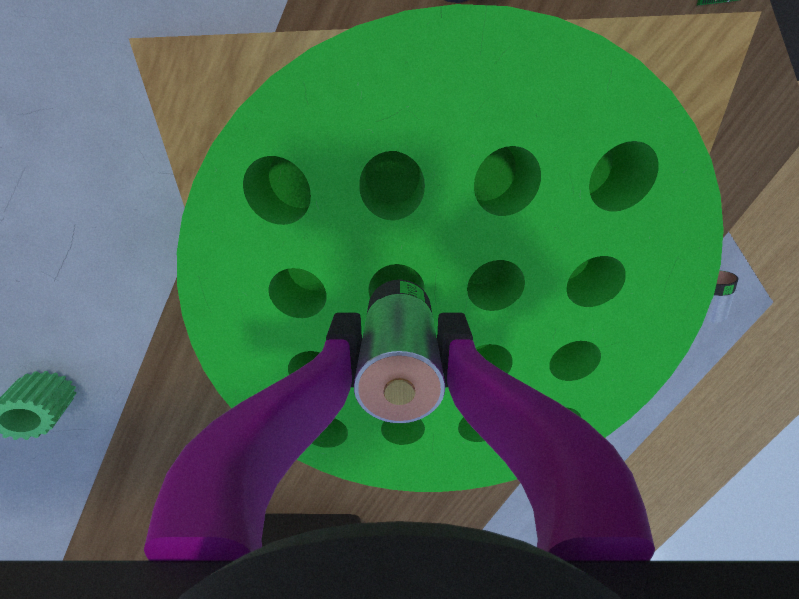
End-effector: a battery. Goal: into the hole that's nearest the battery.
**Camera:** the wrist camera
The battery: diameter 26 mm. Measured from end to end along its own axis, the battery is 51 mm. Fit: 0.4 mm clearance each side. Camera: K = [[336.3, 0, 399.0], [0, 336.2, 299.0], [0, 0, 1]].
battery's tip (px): (399, 307)
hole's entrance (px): (396, 290)
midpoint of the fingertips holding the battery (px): (399, 338)
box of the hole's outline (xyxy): [368, 263, 425, 314]
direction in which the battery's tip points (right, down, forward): [0.00, -0.44, 0.90]
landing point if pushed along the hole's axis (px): (398, 286)
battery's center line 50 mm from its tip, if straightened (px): (402, 394)
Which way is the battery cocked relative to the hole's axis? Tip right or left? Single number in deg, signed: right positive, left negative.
1
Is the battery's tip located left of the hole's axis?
no
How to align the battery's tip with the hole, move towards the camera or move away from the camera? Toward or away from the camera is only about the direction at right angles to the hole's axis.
away
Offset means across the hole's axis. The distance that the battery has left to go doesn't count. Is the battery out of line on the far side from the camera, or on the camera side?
On the camera side, 1.8 mm.
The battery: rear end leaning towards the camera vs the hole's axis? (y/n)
yes
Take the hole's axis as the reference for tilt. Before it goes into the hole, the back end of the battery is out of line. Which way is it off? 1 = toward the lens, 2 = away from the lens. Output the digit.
1
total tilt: 2°
